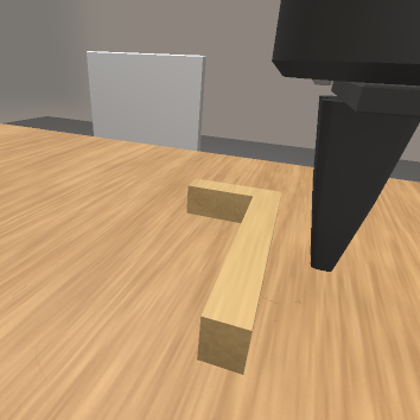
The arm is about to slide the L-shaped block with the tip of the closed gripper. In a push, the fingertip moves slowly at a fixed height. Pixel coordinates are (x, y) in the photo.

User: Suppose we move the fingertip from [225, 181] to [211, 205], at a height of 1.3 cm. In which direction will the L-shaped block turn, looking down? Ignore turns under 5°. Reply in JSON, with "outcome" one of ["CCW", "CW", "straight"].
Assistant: {"outcome": "CCW"}
